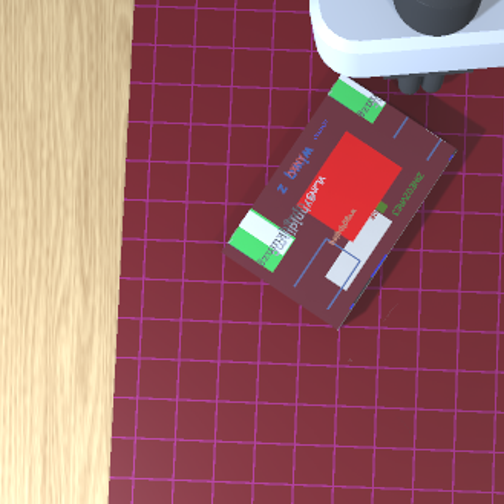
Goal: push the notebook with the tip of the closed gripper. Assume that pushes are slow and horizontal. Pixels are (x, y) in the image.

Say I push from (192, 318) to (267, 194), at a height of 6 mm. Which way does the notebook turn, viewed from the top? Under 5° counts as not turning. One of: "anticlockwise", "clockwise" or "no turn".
clockwise
